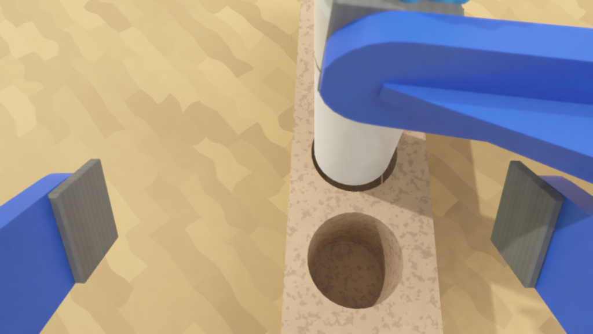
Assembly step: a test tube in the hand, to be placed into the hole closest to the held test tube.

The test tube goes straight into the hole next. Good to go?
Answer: Yes. It's lined up and straight, so push it straight in.
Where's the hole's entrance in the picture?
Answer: (353, 151)
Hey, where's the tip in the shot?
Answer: (352, 151)
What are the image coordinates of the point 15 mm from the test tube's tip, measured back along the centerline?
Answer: (357, 125)
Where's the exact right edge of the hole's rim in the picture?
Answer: (396, 160)
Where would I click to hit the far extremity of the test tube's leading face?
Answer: (358, 122)
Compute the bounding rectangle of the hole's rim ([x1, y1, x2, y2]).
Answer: [311, 114, 397, 191]
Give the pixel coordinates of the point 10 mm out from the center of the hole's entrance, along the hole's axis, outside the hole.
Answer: (357, 135)
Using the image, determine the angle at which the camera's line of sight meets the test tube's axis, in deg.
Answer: 26.1°
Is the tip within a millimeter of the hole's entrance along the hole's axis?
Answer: Yes
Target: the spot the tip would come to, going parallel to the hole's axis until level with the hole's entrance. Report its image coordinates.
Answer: (352, 151)
